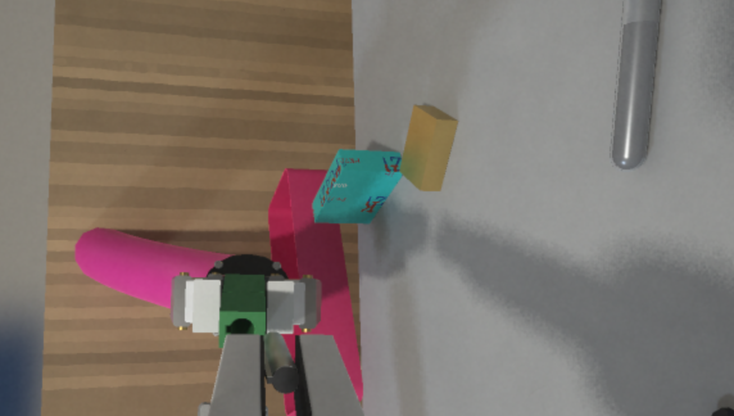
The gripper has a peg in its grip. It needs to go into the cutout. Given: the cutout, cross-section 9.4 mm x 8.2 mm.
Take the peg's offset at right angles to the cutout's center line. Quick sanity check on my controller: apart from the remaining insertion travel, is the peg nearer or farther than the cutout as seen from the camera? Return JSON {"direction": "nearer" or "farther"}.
{"direction": "farther"}
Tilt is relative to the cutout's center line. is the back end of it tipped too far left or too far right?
right
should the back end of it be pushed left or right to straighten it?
left
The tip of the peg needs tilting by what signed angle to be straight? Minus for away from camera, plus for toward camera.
+11°
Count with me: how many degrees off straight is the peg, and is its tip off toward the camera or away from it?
11 degrees, away from the camera.
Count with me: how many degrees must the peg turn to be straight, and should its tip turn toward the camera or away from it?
11 degrees, toward the camera.
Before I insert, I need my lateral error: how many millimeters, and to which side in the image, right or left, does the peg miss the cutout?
10 mm, right
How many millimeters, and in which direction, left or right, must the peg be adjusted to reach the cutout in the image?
10 mm, left
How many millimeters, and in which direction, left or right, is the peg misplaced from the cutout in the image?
10 mm, right
